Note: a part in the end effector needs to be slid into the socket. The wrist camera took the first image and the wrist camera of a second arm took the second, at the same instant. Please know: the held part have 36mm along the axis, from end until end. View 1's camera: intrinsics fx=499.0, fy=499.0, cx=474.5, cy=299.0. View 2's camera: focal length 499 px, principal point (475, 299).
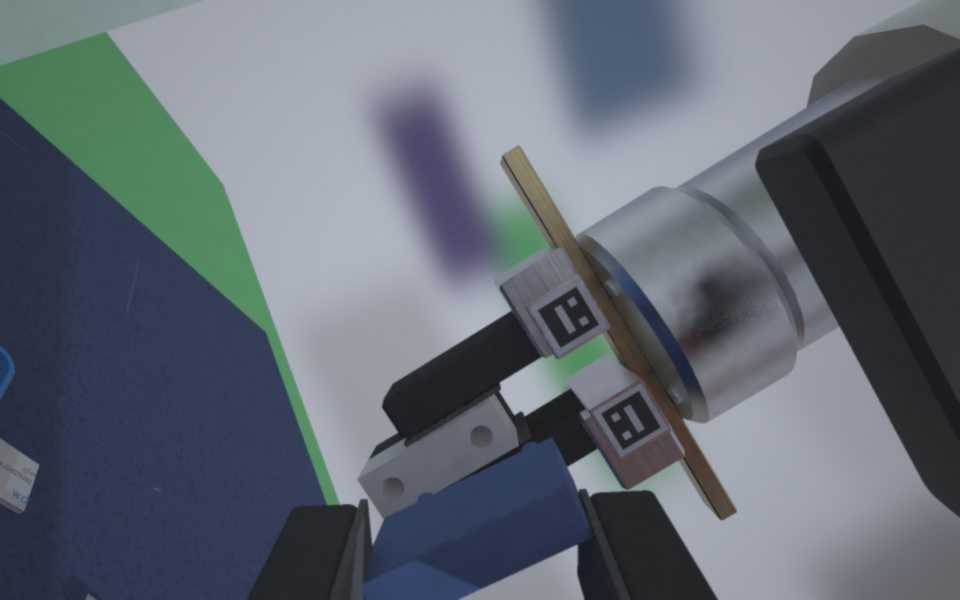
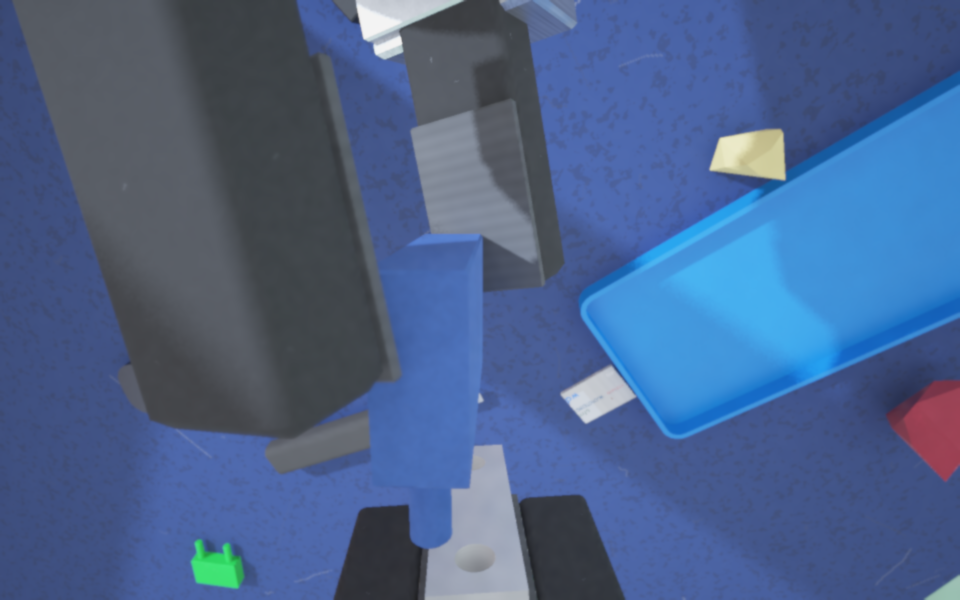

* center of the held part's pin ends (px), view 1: (479, 476)
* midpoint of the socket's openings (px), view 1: (436, 462)
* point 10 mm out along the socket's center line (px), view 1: (432, 479)
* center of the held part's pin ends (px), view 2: (443, 474)
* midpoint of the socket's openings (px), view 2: (472, 502)
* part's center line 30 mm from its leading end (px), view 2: (440, 288)
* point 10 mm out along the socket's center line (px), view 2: (469, 453)
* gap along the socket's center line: 13 mm
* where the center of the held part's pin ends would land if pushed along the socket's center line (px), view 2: (448, 547)
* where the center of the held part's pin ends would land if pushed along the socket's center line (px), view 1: (480, 454)

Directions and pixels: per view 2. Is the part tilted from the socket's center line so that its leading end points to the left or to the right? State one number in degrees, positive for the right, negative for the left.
-2

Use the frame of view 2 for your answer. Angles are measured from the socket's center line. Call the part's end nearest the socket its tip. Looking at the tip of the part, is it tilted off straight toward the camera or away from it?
Away

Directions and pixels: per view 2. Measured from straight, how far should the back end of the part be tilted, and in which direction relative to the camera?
2°, away from the camera

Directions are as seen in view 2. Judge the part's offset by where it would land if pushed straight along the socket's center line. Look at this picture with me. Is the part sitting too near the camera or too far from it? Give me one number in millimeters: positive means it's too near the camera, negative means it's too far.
+12 mm

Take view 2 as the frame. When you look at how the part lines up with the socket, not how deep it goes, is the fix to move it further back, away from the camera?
Yes

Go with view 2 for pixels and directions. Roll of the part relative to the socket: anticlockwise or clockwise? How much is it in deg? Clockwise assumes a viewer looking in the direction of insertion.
clockwise, 5 degrees

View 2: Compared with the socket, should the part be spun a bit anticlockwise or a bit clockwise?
anticlockwise

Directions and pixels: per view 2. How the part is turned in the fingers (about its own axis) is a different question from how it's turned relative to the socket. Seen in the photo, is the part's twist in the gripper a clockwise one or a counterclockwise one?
It's a counterclockwise twist.

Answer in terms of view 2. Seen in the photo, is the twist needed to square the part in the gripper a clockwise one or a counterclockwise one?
It's a clockwise twist.
